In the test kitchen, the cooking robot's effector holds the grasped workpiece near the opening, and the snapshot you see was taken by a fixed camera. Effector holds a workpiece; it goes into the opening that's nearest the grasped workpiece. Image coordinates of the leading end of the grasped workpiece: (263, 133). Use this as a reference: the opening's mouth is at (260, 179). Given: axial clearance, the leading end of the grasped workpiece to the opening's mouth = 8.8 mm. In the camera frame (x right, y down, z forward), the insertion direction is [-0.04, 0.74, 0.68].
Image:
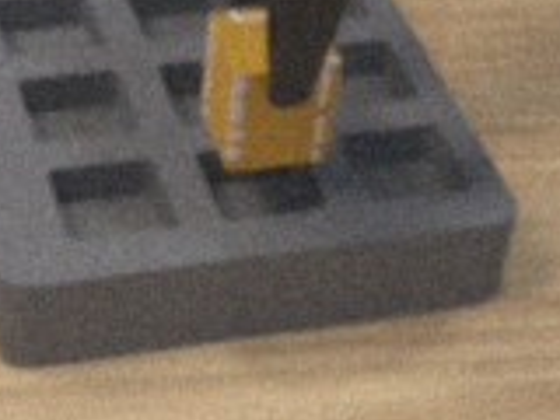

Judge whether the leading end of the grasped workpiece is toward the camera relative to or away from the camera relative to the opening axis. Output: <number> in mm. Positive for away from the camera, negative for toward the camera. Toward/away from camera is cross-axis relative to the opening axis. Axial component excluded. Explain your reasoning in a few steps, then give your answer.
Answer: Bottom at (263, 133), opening at (260, 179)
Gap along the axis ≈ 8.8 mm
Pushed straight in, it lands at (259, 170)
Its miss has a component of 9.2 px away from the camera
Scale that way ≈ 3.31 px/mm
Offset = 9.2 / 3.31 = 2.8 mm
Answer: 2.8
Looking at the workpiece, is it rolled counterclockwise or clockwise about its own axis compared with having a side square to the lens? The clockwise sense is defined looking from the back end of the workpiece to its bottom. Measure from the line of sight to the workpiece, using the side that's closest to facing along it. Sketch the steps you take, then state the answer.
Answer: Across its bottom, its midline runs from (213, 139) to (312, 127)
Square to the camera, that would run from (211, 128) to (315, 139)
So it's rolled about 21° counterclockwise
Answer: counterclockwise
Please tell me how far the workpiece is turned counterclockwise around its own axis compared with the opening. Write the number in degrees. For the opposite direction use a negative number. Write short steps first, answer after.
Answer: Across its bottom, its midline runs from (213, 139) to (312, 127)
Matched to the opening, that would run from (213, 139) to (312, 127)
So it's rolled about 0°
Answer: 0
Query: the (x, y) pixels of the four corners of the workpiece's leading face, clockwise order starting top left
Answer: (199, 108), (297, 97), (329, 159), (228, 172)
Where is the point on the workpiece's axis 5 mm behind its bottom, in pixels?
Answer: (265, 112)
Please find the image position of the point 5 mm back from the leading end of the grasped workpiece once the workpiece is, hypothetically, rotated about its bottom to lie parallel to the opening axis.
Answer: (265, 112)
